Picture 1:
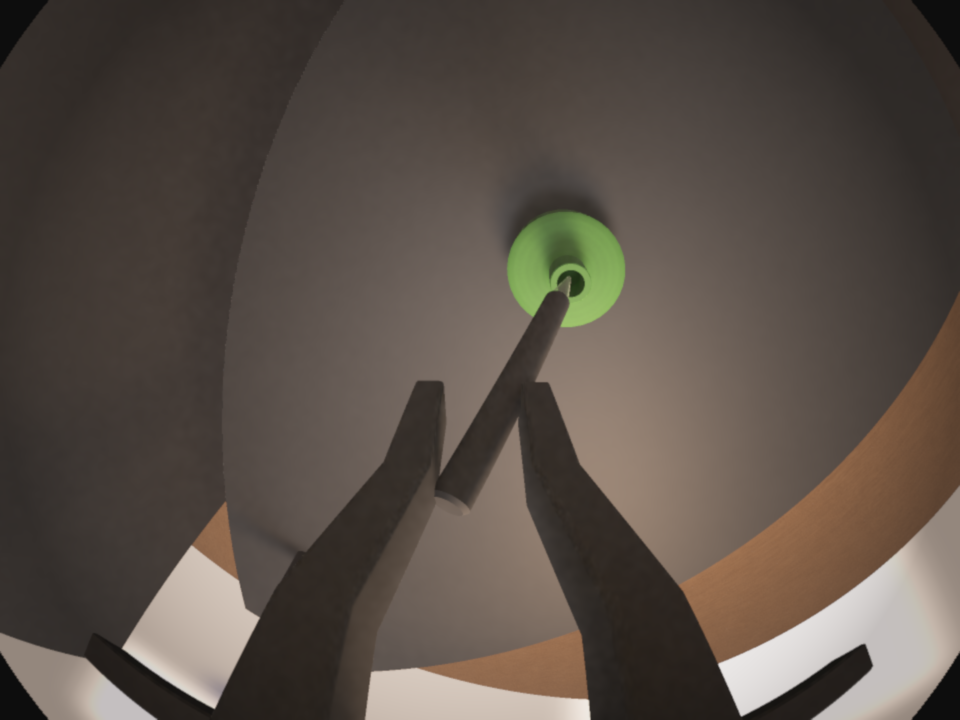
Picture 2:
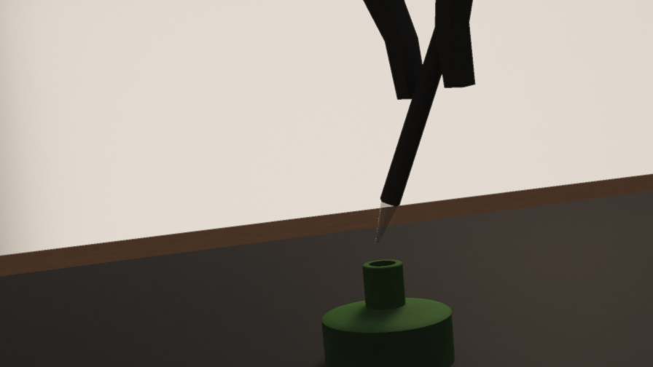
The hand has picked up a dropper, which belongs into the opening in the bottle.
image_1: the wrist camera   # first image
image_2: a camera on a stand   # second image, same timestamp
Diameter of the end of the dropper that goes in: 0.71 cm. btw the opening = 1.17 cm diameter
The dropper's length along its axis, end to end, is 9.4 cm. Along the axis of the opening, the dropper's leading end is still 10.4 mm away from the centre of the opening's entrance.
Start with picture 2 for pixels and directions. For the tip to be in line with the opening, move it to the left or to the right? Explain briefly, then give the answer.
Tip at (376, 242), opening at (382, 263)
Gap along the axis ≈ 10.4 mm
Pushed straight in, it lands at (378, 266)
Its miss has a component of 3.8 px to the left
Scale that way ≈ 2.35 px/mm
Offset = 3.8 / 2.35 = 1.6 mm
=> Right
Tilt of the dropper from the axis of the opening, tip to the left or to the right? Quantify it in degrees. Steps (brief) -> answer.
Tip at (376, 242)
50 mm back along its center line: (413, 129)
If it were straight, that would be at (367, 124)
The difference has a component of 44.8 px to the right
At about 2.41 px/mm, that's 44.8 / 2.41 = 18.6 mm
Its rear end leans asin(18.6 / 50) = 22° that way, so its tip points to the left
=> 22 degrees left
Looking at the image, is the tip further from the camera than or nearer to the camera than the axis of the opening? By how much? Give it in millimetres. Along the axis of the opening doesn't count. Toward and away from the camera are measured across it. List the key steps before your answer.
Picture 2: tip at (376, 242), opening at (382, 263)
Picture 1: tip at (569, 277), opening at (570, 283)
Let g be the gap along the axis, d the offset away from picture 2's camera, and s the offset to the right in picture 2
s ≈ -1.6 mm
In picture 2 it looks 9.2 mm out along the axis: 0.98 g + 0.2 d = 9.2
In picture 1 it looks -2.3 mm out along the axis: 0.27 g + 0.92 d + 0.29 s = -2.3
Solving: g = 10.4 mm, d = -5.1 mm
=> 5.1 mm nearer
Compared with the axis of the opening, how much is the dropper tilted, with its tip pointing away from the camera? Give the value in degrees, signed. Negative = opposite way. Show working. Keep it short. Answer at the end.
If it were straight, the dropper would be seen about 80° from end-on
It's seen about 81° from end-on
Its rear end leans 81 - 80 = 1° further from the camera, so its tip points nearer to the camera
=> -1
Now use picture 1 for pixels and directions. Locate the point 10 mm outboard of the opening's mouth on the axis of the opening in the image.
(573, 290)
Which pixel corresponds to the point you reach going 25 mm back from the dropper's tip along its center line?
(551, 312)
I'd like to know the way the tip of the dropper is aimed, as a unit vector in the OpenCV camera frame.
[0.42, -0.63, 0.65]
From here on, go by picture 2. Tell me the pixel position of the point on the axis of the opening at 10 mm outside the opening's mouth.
(380, 240)
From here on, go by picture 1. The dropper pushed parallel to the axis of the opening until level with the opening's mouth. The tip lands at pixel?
(566, 271)
